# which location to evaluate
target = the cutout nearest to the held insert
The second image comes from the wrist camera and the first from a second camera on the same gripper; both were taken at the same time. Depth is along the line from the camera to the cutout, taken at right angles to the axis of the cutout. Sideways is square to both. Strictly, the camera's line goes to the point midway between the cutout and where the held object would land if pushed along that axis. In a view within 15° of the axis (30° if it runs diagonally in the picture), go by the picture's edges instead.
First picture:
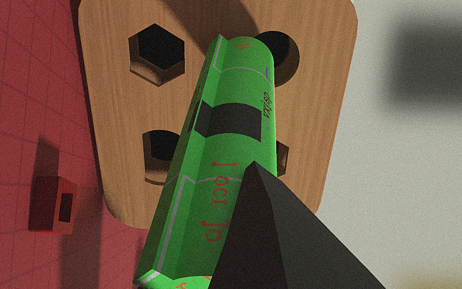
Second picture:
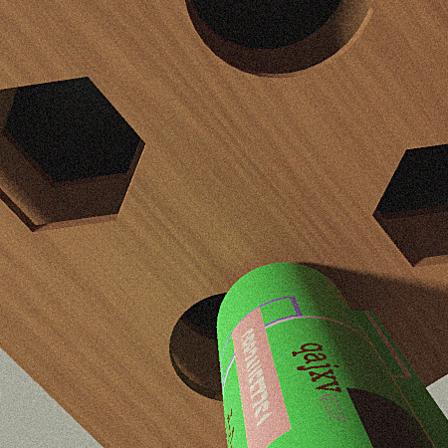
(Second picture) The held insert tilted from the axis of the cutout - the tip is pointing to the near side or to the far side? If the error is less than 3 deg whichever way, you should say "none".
far side
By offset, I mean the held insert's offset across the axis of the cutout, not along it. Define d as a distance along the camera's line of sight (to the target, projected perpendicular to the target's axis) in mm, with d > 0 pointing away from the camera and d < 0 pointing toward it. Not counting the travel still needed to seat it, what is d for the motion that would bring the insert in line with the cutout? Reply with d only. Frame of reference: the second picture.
6
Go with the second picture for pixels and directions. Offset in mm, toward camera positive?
6 mm
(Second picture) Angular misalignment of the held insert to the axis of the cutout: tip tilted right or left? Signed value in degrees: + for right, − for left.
-2
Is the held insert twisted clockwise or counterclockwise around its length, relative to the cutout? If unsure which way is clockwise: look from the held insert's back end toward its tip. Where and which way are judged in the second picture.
clockwise
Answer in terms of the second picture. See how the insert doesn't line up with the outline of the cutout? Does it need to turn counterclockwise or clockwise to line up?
counterclockwise
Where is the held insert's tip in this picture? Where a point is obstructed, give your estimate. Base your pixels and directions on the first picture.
(244, 65)
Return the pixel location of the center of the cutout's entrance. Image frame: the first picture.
(270, 60)
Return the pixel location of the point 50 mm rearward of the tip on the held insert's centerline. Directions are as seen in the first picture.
(233, 151)
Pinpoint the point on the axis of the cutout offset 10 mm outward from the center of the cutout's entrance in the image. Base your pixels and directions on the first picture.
(275, 68)
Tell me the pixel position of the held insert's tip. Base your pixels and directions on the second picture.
(283, 327)
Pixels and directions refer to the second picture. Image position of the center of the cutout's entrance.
(233, 348)
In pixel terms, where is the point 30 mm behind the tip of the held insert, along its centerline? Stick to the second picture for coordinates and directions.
(313, 419)
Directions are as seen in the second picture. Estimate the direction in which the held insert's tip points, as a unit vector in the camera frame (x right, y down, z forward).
[0.00, -0.14, 0.99]
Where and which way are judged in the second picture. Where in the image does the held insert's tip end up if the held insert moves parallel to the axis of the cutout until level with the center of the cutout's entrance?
(280, 312)
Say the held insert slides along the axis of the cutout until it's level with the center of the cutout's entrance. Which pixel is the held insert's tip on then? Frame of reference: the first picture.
(243, 61)
